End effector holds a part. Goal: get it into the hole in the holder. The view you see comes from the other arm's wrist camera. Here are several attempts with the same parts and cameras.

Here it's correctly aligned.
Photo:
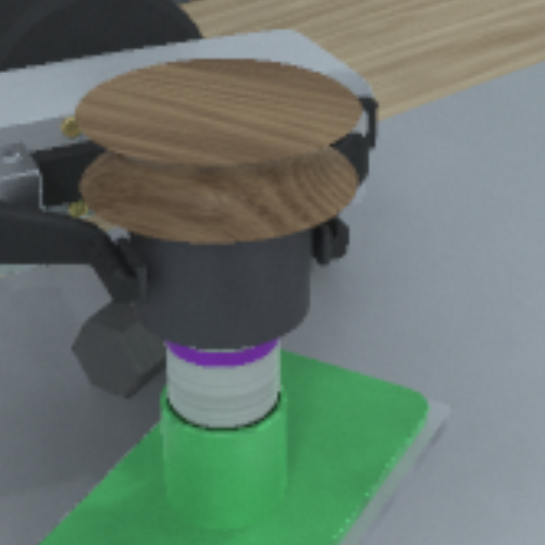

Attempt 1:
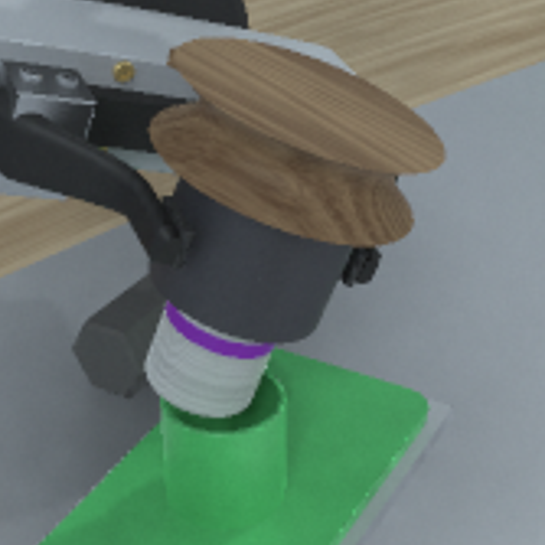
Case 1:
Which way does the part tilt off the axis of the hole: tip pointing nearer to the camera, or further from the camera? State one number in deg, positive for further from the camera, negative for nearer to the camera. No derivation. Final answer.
0
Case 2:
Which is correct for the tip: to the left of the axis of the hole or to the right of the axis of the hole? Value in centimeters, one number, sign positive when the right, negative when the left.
-0.56
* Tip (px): (197,383)
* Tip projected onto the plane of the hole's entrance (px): (198,406)
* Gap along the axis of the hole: 0.63 cm

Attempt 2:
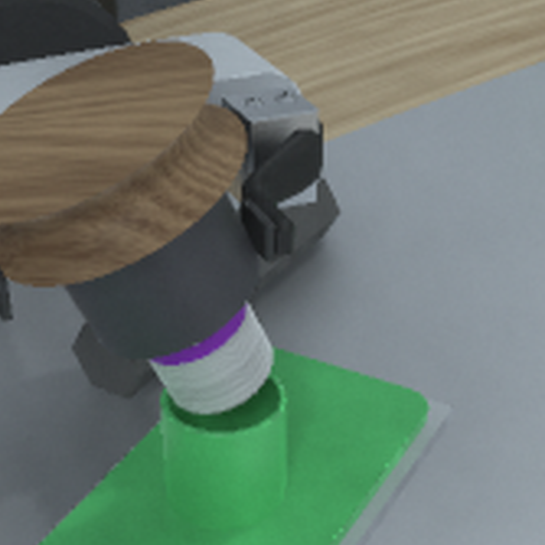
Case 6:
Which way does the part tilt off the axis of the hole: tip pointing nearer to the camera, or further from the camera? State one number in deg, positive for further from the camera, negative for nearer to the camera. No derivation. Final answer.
8
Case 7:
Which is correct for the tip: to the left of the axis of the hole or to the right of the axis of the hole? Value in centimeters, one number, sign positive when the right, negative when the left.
0.01
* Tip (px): (223,374)
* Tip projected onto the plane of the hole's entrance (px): (223,397)
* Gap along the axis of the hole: 0.62 cm

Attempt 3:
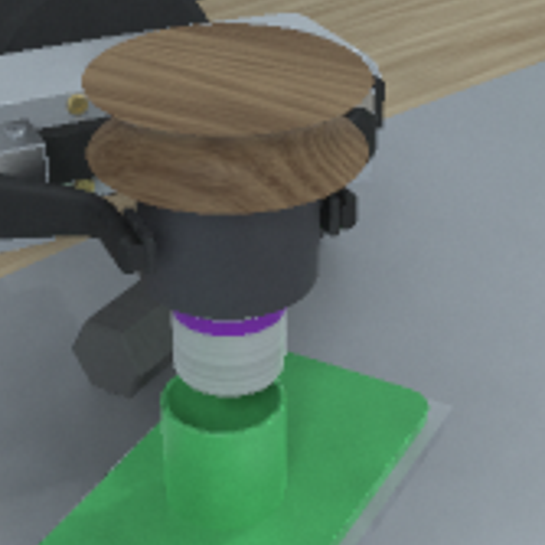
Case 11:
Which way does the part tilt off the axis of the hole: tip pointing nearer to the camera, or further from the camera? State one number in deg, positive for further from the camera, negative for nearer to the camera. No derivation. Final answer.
2
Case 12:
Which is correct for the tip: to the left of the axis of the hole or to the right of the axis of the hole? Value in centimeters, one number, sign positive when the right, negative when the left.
0.14
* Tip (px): (229,363)
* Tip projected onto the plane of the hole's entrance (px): (229,390)
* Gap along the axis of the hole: 0.71 cm

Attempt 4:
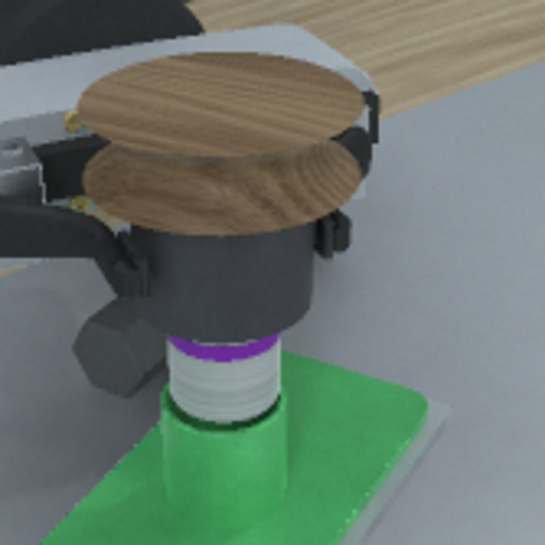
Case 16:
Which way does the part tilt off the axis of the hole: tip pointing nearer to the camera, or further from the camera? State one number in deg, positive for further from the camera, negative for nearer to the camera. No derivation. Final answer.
0
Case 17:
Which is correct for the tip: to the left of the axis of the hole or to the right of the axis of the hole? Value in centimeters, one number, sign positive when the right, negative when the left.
0.05
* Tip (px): (225,390)
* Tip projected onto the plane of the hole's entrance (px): (225,396)
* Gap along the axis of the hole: 0.16 cm

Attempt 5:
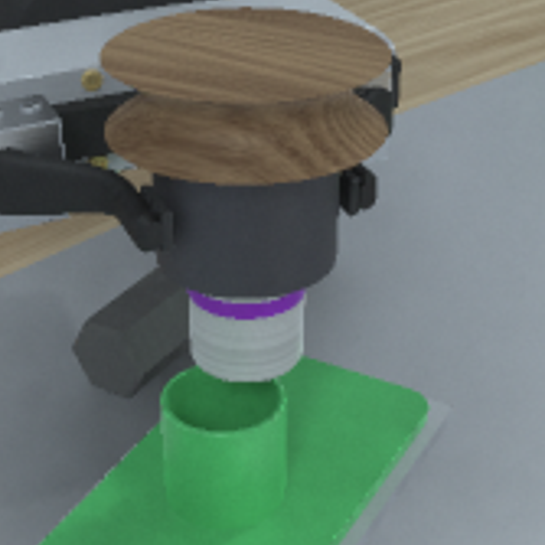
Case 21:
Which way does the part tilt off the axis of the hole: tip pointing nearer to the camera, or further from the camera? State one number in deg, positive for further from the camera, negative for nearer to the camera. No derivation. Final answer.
0
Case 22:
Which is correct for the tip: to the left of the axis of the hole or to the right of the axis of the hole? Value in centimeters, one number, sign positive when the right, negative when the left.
0.53
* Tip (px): (246,351)
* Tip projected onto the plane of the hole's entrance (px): (247,394)
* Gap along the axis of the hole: 1.12 cm

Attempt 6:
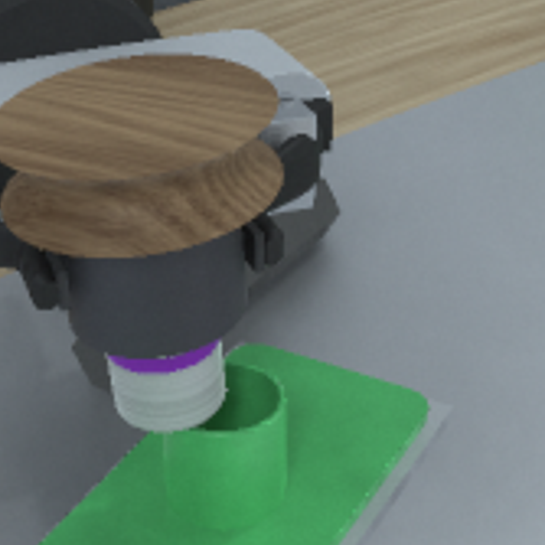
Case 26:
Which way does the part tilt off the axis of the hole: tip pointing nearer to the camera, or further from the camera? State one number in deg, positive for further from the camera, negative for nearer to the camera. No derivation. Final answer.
3
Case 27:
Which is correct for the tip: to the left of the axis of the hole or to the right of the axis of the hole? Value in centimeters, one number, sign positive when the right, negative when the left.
-1.14
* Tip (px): (171,397)
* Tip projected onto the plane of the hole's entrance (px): (171,407)
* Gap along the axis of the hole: 0.27 cm

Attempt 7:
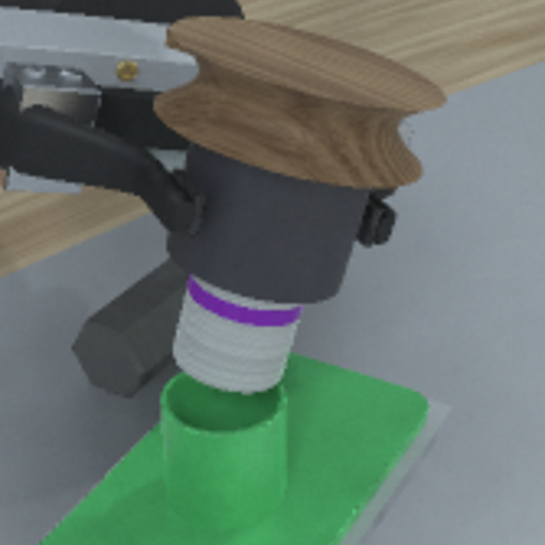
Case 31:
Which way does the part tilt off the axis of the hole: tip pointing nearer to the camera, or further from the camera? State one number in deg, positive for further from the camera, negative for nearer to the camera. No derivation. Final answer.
-6
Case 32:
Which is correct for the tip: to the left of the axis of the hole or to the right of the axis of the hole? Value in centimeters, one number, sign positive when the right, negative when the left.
0.09
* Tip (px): (226,364)
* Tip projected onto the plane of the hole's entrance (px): (227,402)
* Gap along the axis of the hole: 1.02 cm
